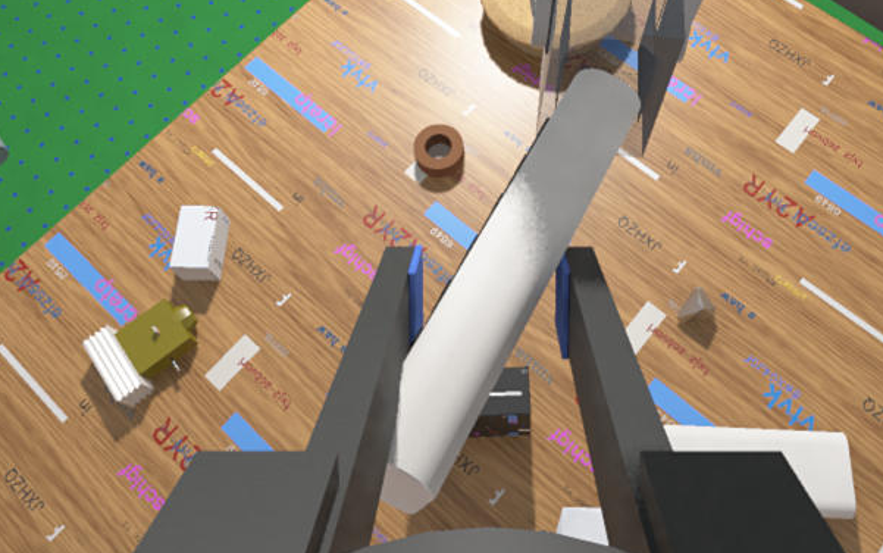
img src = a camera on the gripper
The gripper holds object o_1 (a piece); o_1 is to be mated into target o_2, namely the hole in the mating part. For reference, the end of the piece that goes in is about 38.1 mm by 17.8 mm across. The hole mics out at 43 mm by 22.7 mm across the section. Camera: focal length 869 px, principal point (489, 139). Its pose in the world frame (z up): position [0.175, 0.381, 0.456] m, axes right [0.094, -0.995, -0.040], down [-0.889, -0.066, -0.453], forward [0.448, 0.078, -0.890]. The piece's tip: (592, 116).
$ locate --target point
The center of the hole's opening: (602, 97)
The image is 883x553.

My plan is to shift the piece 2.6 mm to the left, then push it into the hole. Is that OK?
Not yet. That move goes the wrong way. Swing the piece's tail end 22° to the right and 3° away from the viewer, pivoting on its tip. Twist it 11° anticlockwise, as seen from its tail end. Move the piece 2.6 mm to the right. Then slide it straight in.
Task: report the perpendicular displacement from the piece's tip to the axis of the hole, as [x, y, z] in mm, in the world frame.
[0.2, -2.6, 1.4]
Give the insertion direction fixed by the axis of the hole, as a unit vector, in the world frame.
[0.99, 0.00, -0.14]
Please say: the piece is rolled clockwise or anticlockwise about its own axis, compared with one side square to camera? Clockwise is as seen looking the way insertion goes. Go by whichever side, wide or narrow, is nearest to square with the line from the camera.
clockwise
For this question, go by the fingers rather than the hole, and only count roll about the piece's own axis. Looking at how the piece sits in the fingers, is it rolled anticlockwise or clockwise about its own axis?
clockwise
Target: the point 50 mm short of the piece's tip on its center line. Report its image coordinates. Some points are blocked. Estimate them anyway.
(504, 271)
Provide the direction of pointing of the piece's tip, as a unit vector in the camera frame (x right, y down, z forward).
[0.46, -0.72, 0.52]
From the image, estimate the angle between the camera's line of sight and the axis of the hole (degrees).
52°
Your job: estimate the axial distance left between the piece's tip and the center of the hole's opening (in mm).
5.3 mm
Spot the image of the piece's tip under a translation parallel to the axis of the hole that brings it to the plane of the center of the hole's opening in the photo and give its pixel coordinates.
(592, 100)
